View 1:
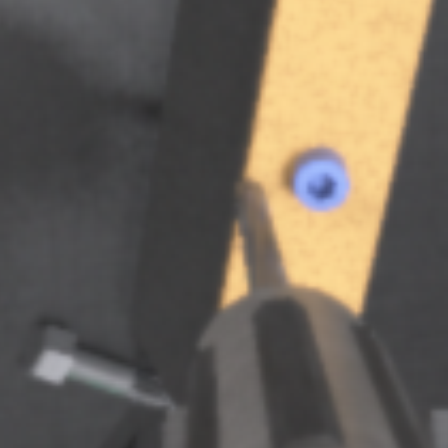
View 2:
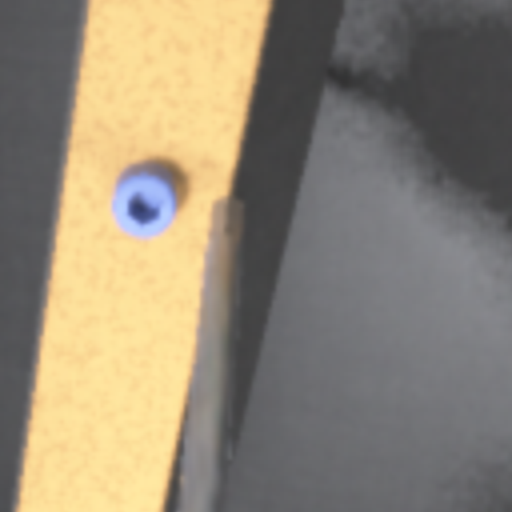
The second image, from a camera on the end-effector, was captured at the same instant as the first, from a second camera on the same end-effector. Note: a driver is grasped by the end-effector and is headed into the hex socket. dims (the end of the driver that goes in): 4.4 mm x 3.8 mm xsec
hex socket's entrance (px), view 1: [321, 186]
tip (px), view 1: [249, 191]
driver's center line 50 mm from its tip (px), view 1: [267, 281]
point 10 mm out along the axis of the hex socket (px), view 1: [322, 212]
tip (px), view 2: [227, 209]
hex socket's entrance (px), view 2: [144, 207]
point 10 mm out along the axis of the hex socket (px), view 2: [142, 235]
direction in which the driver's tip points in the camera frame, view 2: [0.08, -0.68, 0.73]
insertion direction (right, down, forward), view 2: [0.01, -0.54, 0.84]
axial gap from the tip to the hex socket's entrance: 1.4 mm
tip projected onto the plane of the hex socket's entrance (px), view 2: [227, 205]
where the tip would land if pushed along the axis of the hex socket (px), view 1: [249, 188]

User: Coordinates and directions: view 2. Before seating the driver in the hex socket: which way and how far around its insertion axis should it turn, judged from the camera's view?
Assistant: clockwise 10.2°

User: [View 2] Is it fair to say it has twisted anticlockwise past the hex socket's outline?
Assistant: Yes

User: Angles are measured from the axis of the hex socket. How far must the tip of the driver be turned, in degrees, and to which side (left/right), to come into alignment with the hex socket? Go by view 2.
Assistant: 4.2 degrees, left

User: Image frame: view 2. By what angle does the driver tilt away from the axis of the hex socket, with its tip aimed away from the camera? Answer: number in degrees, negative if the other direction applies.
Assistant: -9.8

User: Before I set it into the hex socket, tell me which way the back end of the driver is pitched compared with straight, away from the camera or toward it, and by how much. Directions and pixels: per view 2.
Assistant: Away from the camera by 9.8°
